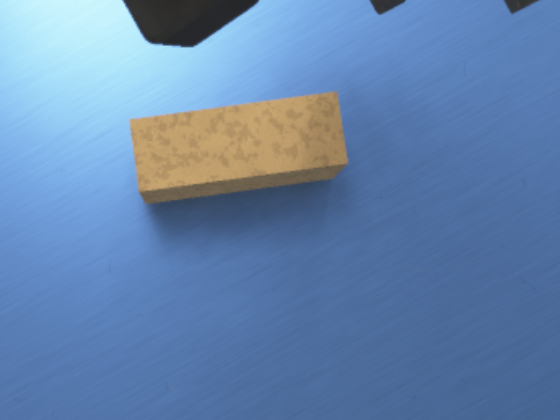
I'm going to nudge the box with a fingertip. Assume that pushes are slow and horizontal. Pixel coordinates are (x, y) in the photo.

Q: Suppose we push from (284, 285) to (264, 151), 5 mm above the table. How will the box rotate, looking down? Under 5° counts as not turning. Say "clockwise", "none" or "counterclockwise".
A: counterclockwise
